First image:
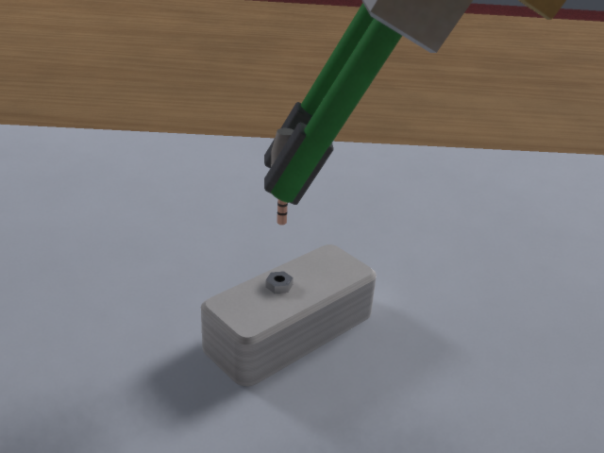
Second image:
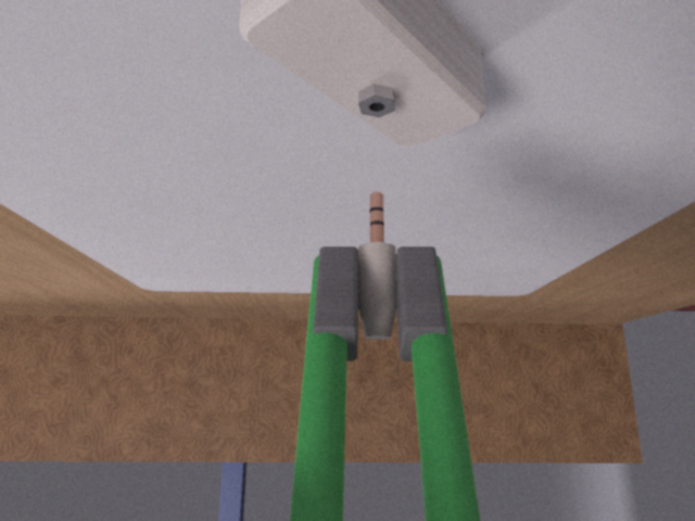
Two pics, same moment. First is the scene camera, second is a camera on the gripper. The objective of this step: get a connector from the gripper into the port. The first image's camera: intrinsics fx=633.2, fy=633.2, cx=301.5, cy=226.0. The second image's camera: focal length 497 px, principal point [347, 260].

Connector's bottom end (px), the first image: [281, 223]
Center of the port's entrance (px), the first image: [279, 278]
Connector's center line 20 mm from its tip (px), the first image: [284, 173]
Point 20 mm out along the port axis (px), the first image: [281, 233]
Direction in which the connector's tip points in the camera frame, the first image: [-0.05, 0.85, 0.52]
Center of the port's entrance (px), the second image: [376, 106]
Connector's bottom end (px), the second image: [376, 193]
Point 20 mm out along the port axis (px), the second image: [377, 177]
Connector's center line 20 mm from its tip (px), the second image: [377, 272]
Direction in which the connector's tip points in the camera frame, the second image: [0.01, -0.96, 0.28]
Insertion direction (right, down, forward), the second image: [0.01, -0.96, 0.28]
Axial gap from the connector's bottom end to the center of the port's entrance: 24.2 mm
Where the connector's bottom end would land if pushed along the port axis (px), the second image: [375, 106]
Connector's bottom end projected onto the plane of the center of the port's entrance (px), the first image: [279, 278]

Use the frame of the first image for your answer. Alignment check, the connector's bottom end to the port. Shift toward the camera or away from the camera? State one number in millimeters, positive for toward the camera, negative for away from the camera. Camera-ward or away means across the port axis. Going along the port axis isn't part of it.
0.3
